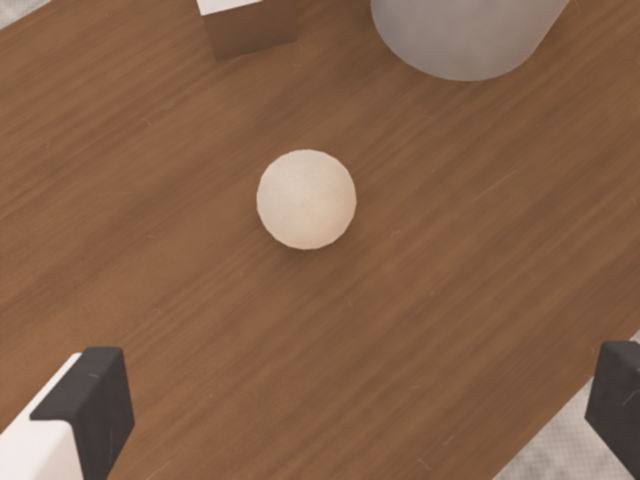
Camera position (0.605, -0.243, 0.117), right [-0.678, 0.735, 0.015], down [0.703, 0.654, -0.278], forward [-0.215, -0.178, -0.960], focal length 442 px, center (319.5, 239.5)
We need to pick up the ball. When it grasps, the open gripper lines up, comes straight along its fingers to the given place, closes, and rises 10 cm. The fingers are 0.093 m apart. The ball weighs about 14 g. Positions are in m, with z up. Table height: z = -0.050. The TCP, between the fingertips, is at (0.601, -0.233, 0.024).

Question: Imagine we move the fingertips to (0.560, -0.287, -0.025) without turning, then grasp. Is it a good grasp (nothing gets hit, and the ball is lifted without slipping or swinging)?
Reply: Yes

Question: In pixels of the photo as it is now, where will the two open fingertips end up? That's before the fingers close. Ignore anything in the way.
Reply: (174, 178) and (441, 176)
